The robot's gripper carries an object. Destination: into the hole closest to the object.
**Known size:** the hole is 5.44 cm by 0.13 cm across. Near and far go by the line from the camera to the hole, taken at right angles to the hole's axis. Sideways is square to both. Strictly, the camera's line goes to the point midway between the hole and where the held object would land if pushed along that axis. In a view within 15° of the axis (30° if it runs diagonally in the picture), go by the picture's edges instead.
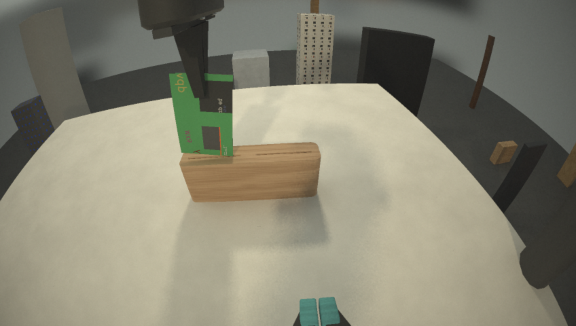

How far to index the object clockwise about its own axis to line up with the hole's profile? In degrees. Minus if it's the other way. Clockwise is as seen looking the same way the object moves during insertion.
-3
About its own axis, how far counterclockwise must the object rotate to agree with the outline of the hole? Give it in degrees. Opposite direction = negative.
3
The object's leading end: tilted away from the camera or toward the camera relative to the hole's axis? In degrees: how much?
6° away
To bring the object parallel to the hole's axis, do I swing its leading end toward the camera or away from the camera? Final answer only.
toward
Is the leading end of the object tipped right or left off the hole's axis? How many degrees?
6° left
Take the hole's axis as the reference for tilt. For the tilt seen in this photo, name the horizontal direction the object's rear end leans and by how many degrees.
Right, 6°
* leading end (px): (206, 154)
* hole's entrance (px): (213, 156)
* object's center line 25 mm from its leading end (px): (204, 134)
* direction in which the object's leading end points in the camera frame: [-0.12, 0.73, 0.67]
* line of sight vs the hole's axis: 54°
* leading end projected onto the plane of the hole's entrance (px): (207, 157)
